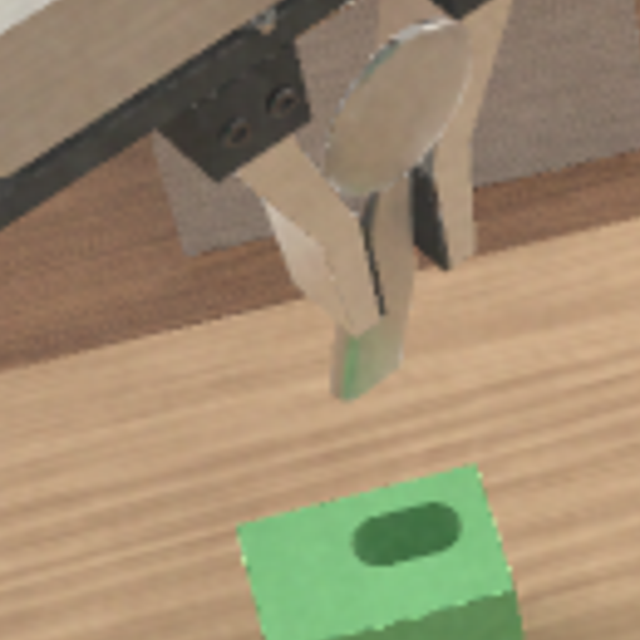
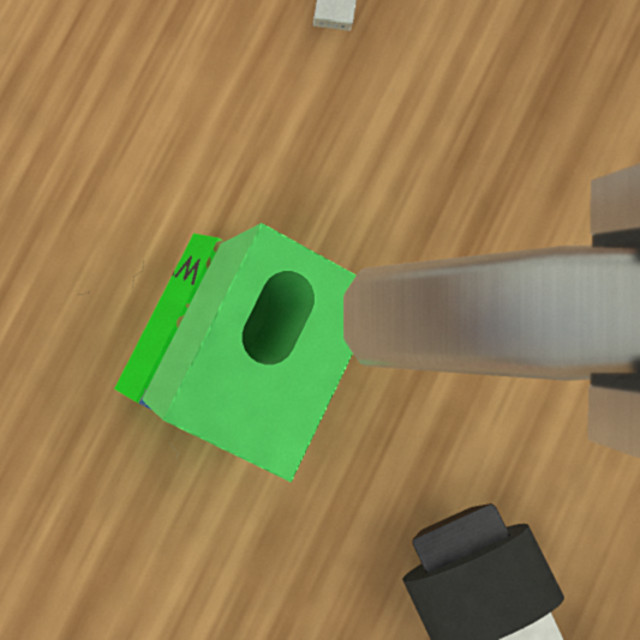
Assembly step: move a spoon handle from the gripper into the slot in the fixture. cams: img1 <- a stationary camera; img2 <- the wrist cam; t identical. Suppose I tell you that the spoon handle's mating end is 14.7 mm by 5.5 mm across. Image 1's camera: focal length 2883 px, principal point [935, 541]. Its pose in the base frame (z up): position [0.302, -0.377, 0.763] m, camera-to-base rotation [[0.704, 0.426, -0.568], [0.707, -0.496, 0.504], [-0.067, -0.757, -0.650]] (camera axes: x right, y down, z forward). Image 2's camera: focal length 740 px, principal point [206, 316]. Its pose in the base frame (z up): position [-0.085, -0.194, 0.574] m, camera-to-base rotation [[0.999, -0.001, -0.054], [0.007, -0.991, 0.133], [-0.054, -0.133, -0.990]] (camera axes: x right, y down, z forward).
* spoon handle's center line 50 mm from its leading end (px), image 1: [381, 248]
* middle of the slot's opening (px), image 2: [278, 317]
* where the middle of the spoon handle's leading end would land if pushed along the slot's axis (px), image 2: [270, 319]
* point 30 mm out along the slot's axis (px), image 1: [385, 439]
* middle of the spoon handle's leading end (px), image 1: [364, 382]
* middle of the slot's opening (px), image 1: [406, 534]
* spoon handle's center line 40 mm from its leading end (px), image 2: [596, 312]
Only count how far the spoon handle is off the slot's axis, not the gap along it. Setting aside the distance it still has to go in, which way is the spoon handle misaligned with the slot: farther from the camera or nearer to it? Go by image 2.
Nearer
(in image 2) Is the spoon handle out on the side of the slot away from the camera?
No
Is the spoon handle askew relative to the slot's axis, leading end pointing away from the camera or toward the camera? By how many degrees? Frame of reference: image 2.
toward, 17°
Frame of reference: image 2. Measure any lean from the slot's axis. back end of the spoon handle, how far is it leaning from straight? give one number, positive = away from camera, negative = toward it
+17°
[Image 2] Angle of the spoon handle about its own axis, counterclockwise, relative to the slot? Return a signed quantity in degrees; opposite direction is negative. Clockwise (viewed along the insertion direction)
+27
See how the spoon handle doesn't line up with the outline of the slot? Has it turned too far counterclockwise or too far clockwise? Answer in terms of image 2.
counterclockwise
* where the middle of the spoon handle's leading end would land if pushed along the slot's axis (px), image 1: [398, 530]
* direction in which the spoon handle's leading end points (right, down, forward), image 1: [-0.23, 0.38, 0.90]
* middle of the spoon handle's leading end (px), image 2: [351, 317]
